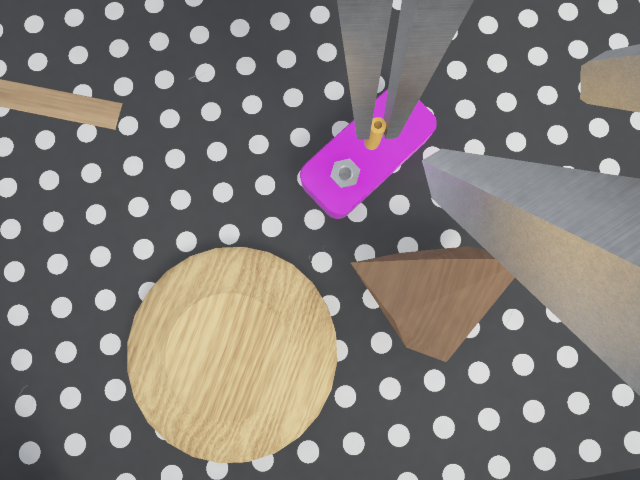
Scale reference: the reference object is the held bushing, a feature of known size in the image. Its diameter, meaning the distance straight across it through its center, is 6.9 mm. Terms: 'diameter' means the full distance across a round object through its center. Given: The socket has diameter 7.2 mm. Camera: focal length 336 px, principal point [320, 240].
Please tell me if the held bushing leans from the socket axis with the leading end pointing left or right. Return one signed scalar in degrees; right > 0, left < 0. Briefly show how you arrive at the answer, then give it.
Leading end at [371, 142]
10 mm back along its center line: [374, 133]
If it were straight, that would be at [375, 133]
The difference has a component of 0.1 px left
At about 2.29 px/mm, that's 0.1 / 2.29 = 0.0 mm
Its top leans asin(0.0 / 10) = 0° that way
=> 0
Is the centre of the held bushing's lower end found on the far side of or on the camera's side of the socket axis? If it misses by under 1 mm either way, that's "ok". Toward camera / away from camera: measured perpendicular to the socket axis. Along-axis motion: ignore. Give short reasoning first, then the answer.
Leading end at [371, 142], socket at [345, 173]
Gap along the axis ≈ 29.7 mm
Pushed straight in, it lands at [363, 163]
Its miss has a component of 14.7 px away from the camera
Scale that way ≈ 1.76 px/mm
Offset = 14.7 / 1.76 = 8.4 mm
=> Far side
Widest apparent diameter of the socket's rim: 13 px
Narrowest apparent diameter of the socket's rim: 13 px
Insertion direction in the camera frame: [0.01, 0.10, 1.00]
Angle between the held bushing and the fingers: 23°
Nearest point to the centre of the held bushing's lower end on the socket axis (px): [349, 154]
